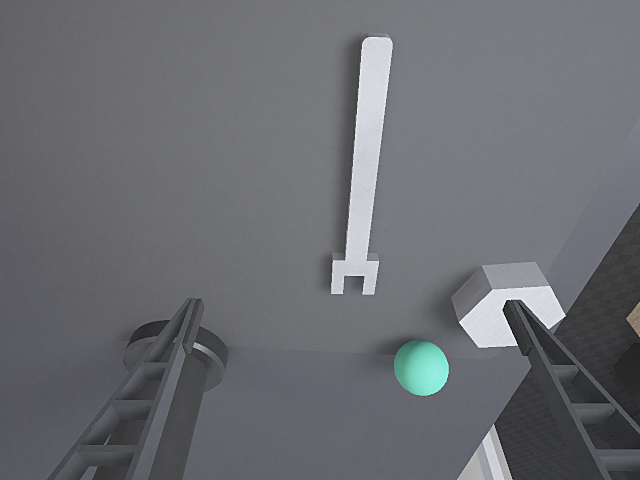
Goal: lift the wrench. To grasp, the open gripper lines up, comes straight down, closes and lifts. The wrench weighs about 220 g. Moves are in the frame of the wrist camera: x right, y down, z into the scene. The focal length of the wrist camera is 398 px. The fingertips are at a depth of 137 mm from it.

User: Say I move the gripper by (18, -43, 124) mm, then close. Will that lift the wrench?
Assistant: Yes.

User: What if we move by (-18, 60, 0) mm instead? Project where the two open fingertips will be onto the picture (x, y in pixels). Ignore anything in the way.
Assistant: (152, 476) and (452, 478)

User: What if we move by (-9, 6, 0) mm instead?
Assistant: (176, 321) and (476, 322)

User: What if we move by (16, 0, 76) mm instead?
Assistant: (274, 280) and (467, 281)

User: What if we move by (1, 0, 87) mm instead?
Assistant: (251, 278) and (434, 279)
